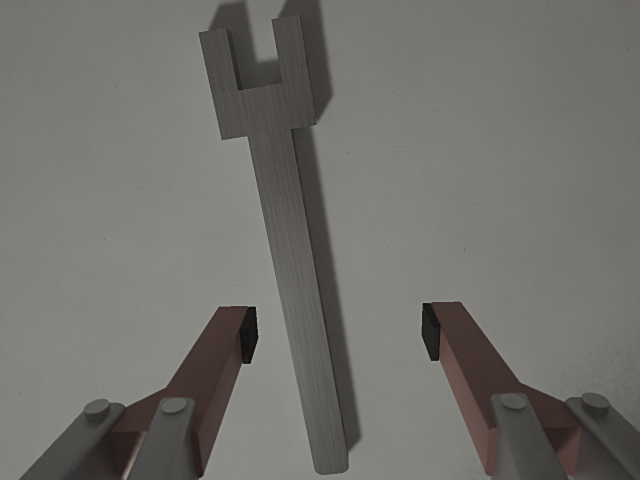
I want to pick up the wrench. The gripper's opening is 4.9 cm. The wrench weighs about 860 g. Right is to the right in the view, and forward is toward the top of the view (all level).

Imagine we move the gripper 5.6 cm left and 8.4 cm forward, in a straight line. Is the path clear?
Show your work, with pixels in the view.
Path of the gripper's tip: (339, 320) to (117, 10)
Height above the table: 14.5 cm to 14.5 cm
Nothing is in the way.
Answer: Yes.
